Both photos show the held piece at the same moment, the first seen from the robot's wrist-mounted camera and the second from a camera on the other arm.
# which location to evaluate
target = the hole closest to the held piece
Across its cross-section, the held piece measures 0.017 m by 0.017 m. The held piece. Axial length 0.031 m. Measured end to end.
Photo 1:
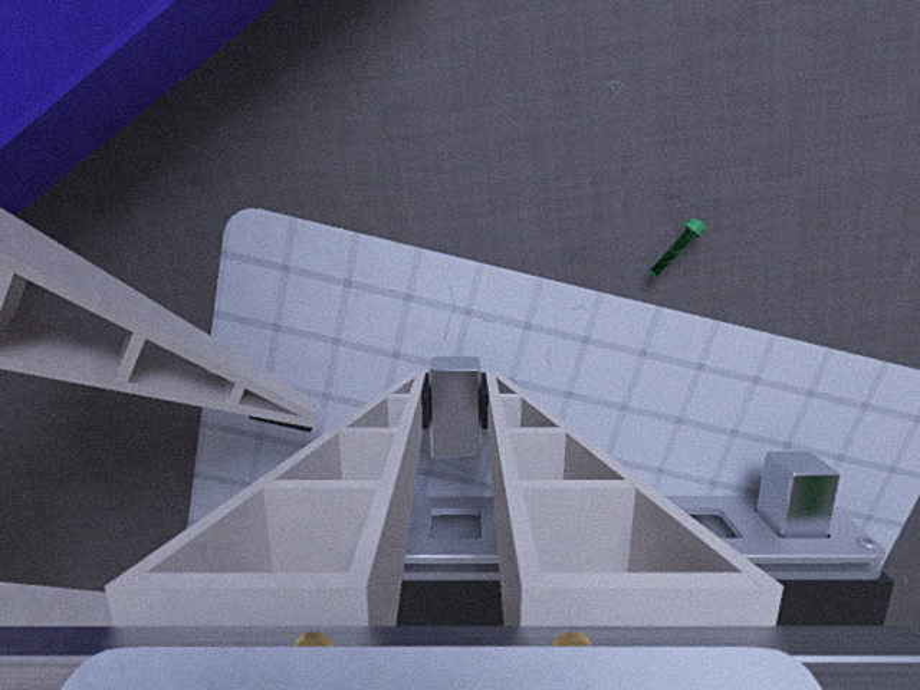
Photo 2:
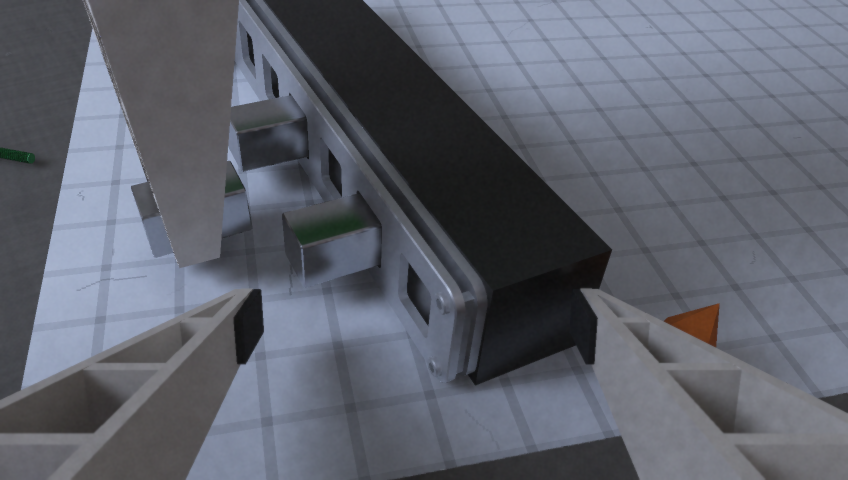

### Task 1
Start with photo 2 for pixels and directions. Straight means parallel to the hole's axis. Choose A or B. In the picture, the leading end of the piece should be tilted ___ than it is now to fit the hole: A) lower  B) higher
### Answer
A
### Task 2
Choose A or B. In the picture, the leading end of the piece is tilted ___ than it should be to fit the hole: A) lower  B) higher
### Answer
B
